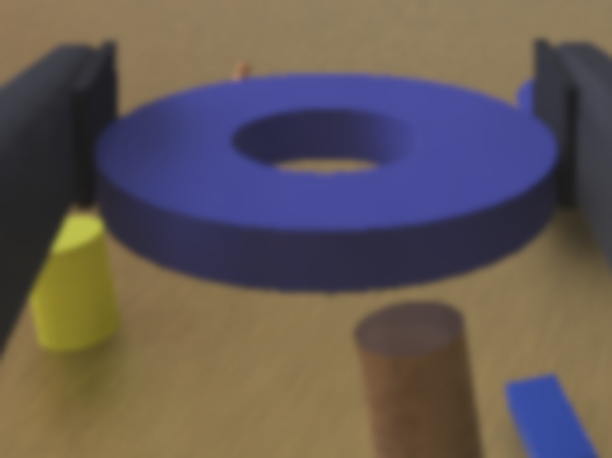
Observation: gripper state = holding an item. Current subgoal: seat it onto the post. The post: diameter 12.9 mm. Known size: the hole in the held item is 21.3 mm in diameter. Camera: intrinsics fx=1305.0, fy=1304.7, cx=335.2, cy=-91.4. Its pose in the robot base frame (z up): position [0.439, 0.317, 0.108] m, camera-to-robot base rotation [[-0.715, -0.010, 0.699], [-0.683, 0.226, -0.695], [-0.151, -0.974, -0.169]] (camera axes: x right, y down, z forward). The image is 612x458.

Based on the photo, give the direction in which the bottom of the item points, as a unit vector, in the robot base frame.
[0.10, 0.11, -0.99]
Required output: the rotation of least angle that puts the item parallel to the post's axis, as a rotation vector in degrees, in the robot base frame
[-6, 6, 0]
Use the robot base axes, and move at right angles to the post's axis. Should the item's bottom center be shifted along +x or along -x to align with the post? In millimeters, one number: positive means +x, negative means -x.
-5
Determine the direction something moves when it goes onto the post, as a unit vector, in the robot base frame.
[0.00, 0.00, -1.00]
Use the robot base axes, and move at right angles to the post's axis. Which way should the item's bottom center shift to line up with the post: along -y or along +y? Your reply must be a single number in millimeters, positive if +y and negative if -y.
-5
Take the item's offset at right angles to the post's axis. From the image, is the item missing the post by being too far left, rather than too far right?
Yes
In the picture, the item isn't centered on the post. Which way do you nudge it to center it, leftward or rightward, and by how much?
Rightward, 7 mm
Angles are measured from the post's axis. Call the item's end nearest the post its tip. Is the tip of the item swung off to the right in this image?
No.
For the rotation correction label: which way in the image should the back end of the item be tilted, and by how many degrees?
Left, 9°
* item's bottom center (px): (326, 193)
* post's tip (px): (409, 327)
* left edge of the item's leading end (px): (99, 197)
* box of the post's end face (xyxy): [353, 300, 465, 356]
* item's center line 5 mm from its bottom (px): (326, 150)
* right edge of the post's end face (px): (464, 318)
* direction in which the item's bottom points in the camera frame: [0.00, 0.99, 0.16]
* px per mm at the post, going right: 8.7
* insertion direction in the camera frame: [0.15, 0.97, 0.17]
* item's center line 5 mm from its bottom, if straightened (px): (319, 151)
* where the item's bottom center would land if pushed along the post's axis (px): (349, 336)
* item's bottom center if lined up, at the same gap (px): (387, 184)
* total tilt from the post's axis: 9 degrees
